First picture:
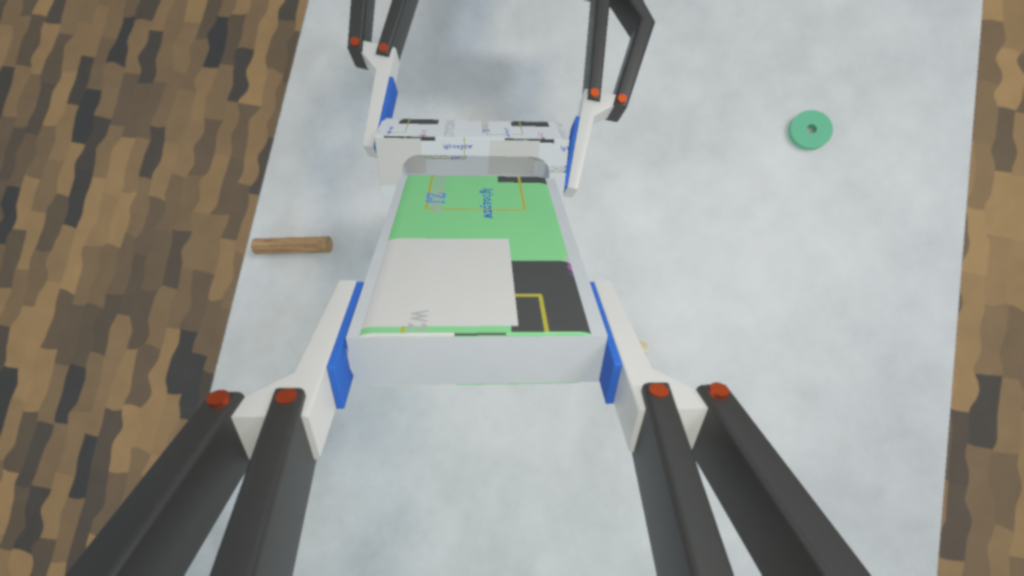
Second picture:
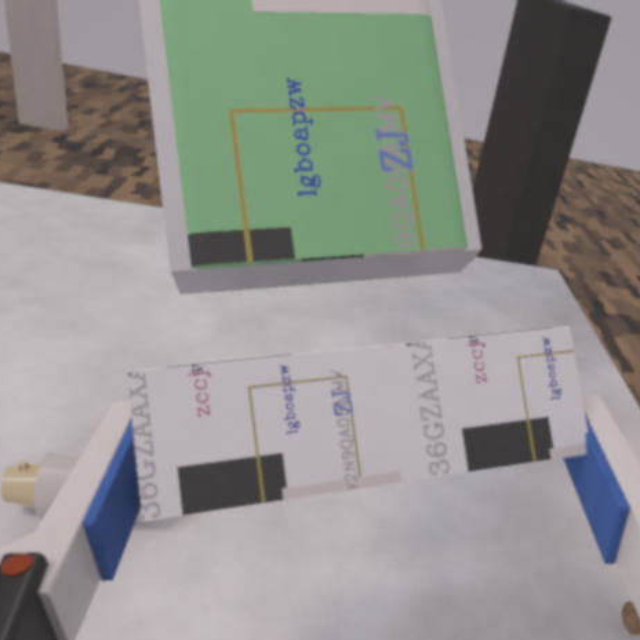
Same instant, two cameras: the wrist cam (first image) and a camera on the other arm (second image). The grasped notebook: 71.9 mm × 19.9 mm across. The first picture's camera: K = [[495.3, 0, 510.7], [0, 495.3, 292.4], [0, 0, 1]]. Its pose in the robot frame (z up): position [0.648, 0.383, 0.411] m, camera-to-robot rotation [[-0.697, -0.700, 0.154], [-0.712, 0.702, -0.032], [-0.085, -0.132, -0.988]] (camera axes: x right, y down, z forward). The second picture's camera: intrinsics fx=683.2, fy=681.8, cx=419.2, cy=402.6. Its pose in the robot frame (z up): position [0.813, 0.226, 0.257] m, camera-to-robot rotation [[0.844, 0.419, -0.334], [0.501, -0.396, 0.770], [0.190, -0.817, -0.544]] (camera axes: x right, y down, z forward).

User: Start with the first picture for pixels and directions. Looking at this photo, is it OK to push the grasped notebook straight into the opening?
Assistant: Yes. It's lined up and straight, so slide it straight in.
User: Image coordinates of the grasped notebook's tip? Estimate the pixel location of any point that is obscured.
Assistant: (476, 195)
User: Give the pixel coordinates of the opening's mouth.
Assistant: (476, 177)
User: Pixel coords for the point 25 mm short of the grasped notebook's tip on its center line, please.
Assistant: (477, 219)
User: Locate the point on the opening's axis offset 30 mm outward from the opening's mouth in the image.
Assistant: (476, 202)
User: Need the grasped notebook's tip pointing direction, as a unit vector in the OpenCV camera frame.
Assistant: [-0.06, -0.57, 0.82]
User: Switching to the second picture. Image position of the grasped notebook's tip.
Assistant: (332, 271)
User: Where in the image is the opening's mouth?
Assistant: (346, 364)
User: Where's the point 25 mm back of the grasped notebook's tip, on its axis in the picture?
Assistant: (318, 172)
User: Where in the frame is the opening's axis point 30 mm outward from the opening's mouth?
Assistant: (329, 242)
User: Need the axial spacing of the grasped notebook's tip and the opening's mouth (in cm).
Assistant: 2.28
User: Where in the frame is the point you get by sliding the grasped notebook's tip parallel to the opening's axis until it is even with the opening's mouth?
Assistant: (345, 364)
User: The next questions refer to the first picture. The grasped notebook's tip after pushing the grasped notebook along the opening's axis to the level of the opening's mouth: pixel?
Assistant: (476, 177)
